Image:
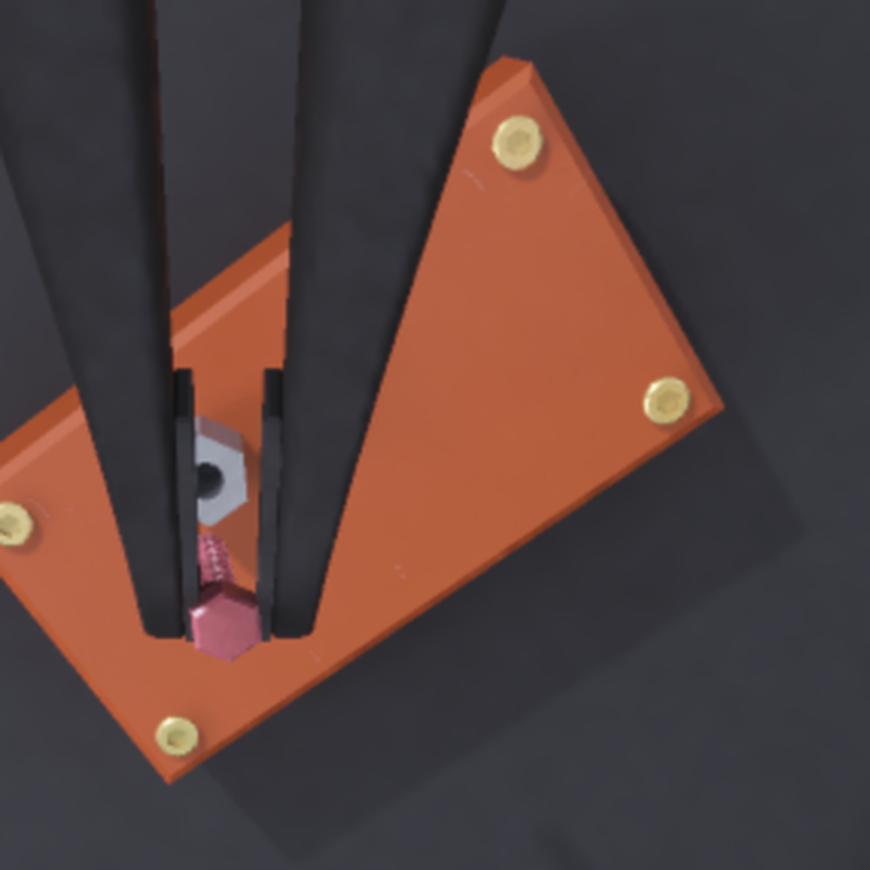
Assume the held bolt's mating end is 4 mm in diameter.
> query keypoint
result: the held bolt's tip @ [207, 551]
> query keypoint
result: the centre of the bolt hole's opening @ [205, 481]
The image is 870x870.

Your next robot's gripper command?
Swing the held bolt's rear end 4° left and 4° up in the image, pivoting on its tip. Shift the held bolt 2.0 mm up in the image. Then push it straight in.
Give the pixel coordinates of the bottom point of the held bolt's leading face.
[207, 570]
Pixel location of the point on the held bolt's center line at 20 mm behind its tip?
[226, 626]
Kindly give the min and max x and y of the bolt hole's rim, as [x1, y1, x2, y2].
[186, 462, 224, 500]
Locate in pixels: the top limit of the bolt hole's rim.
[205, 462]
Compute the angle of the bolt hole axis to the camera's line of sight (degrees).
14°
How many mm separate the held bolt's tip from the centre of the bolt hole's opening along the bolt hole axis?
Hard to tell when looking along the axis: roughly 18 to 39 mm. A side view would settle it.
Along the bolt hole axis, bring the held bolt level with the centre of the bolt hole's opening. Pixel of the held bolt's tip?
[205, 499]
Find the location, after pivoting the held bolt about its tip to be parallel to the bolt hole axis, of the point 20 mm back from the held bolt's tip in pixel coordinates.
[210, 613]
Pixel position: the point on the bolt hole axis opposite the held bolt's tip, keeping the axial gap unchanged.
[207, 532]
